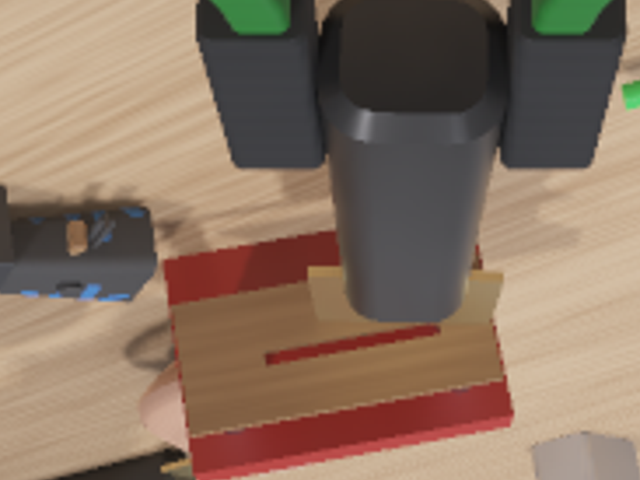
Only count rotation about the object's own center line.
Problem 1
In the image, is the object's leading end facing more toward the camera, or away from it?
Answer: away
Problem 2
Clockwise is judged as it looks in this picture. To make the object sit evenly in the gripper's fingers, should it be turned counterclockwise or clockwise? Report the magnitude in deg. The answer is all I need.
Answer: counterclockwise, 1°
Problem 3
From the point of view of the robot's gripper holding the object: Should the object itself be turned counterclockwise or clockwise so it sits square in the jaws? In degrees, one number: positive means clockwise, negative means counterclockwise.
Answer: -1
